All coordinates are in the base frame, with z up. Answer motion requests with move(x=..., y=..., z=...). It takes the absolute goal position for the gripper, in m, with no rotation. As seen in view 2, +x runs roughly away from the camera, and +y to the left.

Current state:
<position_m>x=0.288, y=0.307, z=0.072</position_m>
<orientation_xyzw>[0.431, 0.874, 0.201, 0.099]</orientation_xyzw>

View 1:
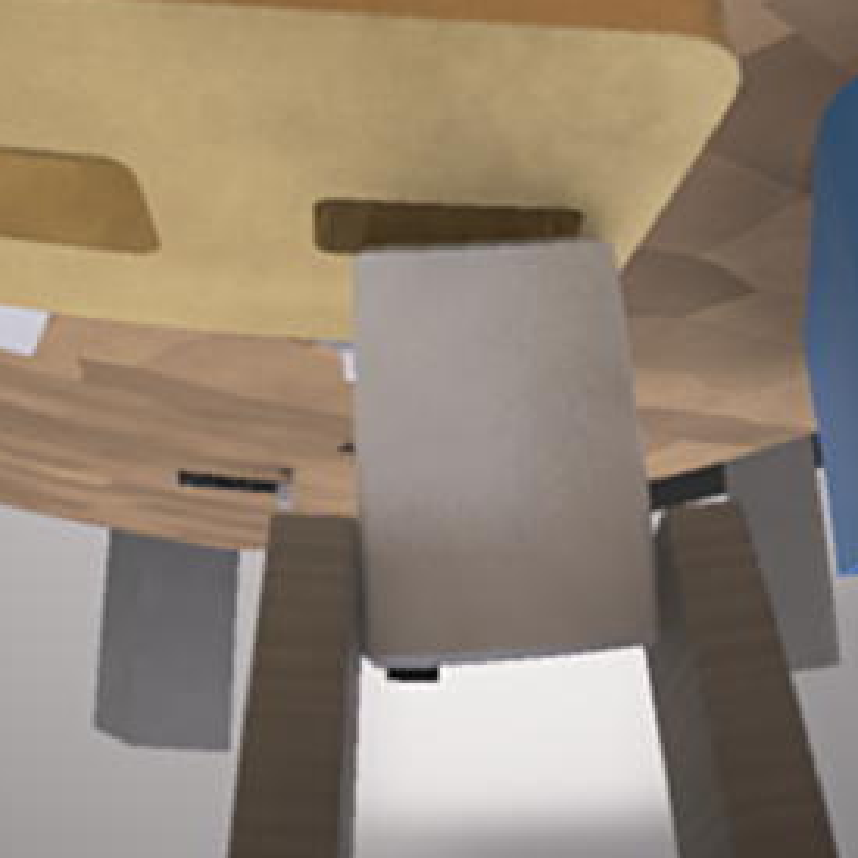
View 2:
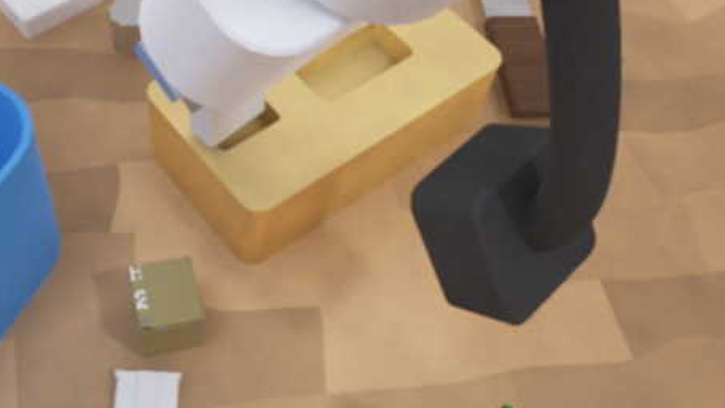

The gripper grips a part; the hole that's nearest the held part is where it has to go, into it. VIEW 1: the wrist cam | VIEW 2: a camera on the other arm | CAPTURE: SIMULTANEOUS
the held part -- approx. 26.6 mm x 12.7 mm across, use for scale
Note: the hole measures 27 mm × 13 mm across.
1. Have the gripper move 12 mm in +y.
move(x=0.288, y=0.319, z=0.072)
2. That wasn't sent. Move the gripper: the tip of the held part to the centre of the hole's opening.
move(x=0.287, y=0.302, z=0.071)
